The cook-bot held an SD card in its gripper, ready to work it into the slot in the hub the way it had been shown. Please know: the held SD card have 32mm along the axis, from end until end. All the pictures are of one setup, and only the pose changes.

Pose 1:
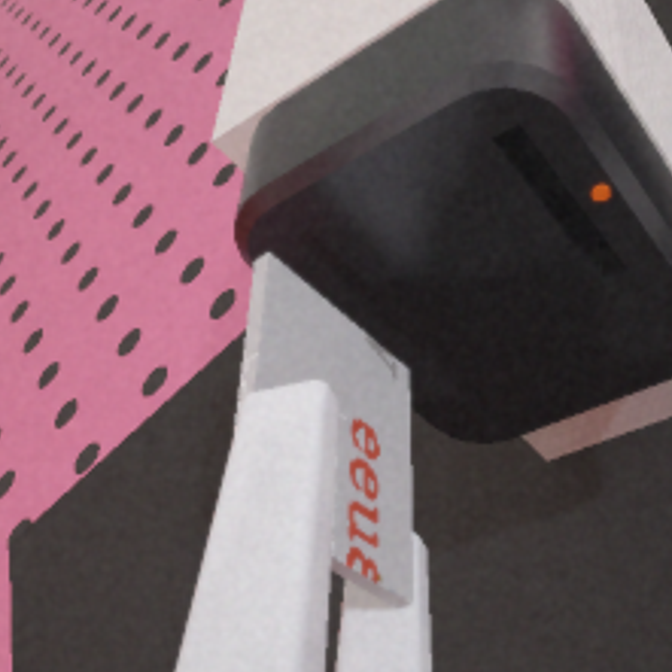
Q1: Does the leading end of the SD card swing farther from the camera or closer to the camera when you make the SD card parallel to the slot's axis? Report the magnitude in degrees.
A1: 2 degrees closer
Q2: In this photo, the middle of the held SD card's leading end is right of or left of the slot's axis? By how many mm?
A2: 25.6 mm left
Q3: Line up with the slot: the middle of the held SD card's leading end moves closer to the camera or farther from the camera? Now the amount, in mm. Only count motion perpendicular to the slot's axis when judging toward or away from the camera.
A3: 8.6 mm closer
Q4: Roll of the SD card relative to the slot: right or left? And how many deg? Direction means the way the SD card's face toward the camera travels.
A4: 2 degrees left
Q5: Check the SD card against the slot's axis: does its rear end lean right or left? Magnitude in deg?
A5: 3 degrees right
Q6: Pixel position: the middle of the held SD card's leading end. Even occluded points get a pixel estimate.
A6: (336, 317)
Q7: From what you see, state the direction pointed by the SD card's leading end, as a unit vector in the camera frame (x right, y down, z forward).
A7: [-0.03, -0.78, 0.62]

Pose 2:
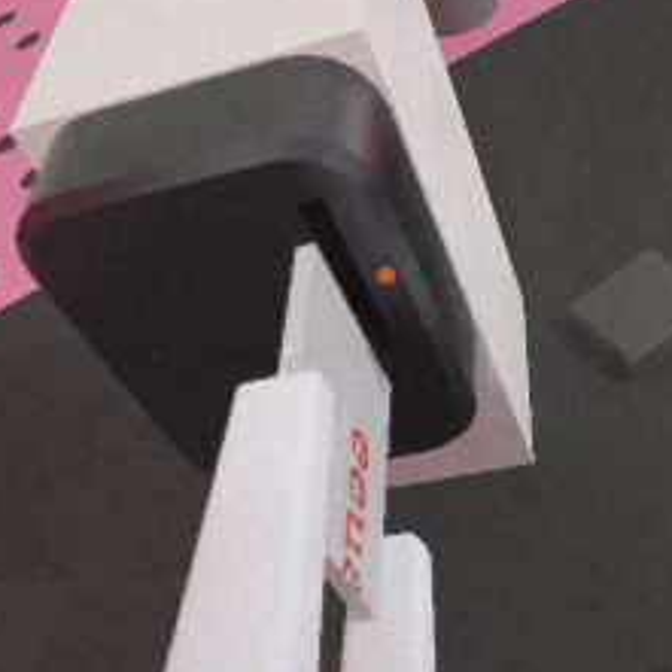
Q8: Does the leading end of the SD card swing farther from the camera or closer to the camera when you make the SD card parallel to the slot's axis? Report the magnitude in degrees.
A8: 0 degrees
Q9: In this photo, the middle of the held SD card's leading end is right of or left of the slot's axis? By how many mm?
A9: 0.0 mm
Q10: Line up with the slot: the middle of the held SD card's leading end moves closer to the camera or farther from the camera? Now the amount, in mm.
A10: 0.0 mm
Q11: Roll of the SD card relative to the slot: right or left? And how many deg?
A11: 0 degrees
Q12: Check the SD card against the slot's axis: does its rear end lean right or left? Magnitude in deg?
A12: 0 degrees
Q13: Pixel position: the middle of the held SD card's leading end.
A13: (347, 321)
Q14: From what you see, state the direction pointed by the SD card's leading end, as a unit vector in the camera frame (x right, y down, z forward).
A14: [0.01, -0.79, 0.62]

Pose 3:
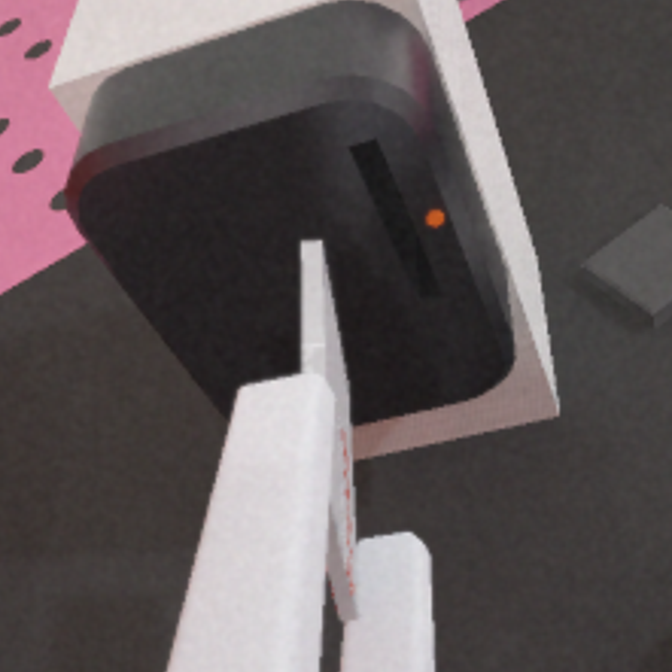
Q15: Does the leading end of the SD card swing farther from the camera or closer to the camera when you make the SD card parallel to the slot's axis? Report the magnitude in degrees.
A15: 0 degrees
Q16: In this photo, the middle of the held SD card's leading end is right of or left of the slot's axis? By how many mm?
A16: 8.3 mm left
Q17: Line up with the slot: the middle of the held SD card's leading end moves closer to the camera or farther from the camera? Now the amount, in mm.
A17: 3.3 mm closer
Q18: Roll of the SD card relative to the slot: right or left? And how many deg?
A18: 14 degrees right
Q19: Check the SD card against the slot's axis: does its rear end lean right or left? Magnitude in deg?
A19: 3 degrees right
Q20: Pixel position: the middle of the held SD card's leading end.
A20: (327, 319)
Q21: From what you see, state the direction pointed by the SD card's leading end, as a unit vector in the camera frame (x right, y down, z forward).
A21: [-0.09, -0.79, 0.61]

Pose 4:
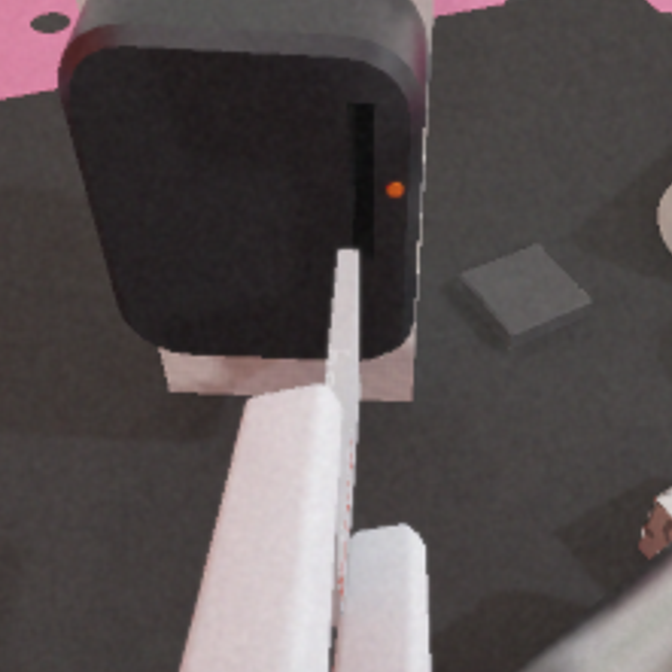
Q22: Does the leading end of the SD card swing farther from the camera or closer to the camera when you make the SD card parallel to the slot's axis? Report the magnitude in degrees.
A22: 0 degrees
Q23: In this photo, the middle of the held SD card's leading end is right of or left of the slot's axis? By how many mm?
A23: 0.1 mm right
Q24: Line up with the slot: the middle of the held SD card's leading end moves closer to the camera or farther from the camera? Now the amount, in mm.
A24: 0.4 mm farther
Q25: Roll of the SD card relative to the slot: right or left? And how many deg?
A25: 0 degrees
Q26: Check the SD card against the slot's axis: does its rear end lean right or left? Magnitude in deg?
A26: 0 degrees
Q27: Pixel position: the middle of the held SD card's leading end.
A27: (350, 327)
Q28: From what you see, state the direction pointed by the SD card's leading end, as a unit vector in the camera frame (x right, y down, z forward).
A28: [0.01, -0.79, 0.62]

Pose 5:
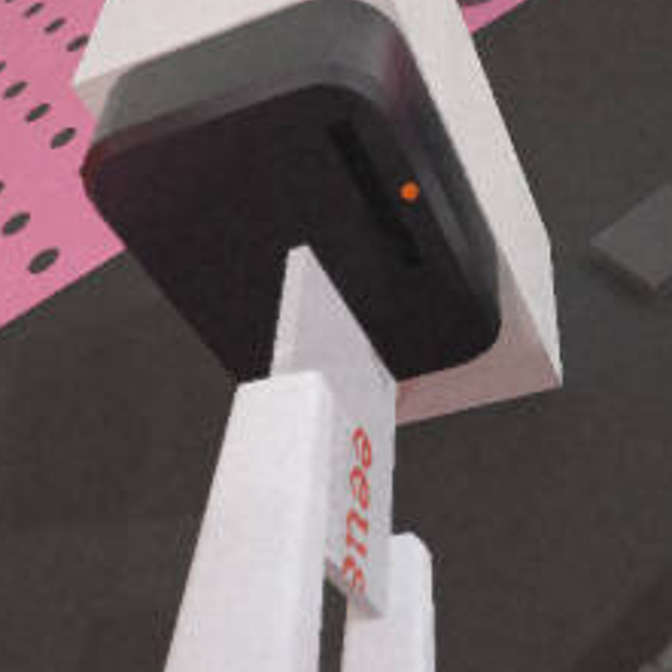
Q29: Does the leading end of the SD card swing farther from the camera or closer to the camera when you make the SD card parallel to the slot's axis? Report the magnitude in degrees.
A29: 0 degrees
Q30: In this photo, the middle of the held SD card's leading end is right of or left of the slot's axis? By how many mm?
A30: 2.6 mm left
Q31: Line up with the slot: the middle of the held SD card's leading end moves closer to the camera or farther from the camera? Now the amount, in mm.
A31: 2.0 mm farther
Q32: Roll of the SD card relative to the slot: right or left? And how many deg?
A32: 0 degrees
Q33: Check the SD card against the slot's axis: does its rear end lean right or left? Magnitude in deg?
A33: 0 degrees
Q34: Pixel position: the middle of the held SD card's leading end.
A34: (347, 321)
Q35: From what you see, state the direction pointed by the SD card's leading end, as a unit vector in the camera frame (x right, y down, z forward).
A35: [0.01, -0.79, 0.62]

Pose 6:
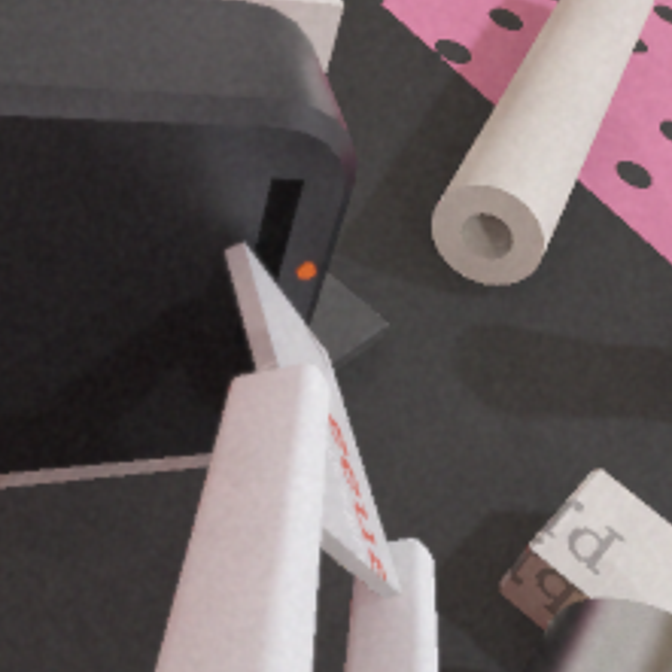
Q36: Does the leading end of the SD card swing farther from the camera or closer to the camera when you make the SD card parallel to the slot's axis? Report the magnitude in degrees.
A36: 3 degrees farther
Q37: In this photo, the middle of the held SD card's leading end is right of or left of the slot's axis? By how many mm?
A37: 0.4 mm right
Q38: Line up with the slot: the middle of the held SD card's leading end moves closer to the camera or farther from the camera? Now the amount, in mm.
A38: 5.0 mm closer
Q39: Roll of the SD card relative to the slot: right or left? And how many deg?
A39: 35 degrees left
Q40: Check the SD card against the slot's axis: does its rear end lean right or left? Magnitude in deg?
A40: 1 degree left
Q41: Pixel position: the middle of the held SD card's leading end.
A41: (280, 305)
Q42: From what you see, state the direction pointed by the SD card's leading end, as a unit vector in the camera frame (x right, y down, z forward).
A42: [-0.30, -0.84, 0.46]
